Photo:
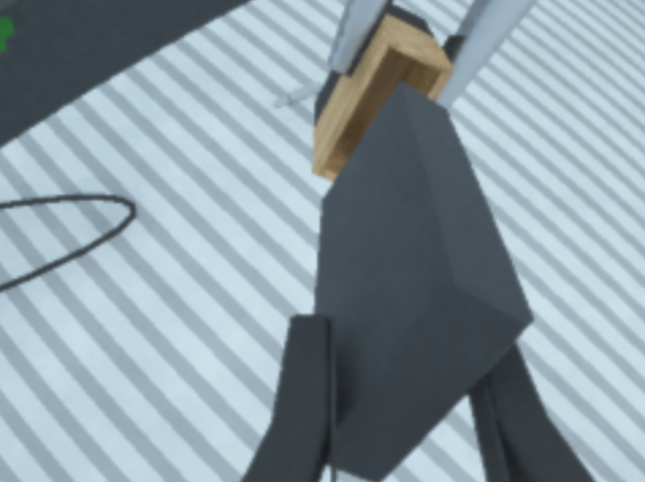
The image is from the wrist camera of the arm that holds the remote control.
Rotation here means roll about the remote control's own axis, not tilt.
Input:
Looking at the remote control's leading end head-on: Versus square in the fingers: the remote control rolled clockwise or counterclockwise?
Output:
counterclockwise
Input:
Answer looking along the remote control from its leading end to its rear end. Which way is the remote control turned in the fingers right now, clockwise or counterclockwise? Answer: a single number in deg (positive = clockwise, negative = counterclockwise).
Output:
-30
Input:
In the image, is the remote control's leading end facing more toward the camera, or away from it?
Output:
away
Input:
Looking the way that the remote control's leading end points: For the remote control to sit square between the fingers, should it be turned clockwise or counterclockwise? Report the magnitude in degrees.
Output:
counterclockwise, 30°
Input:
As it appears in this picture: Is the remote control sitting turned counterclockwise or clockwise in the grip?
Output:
clockwise
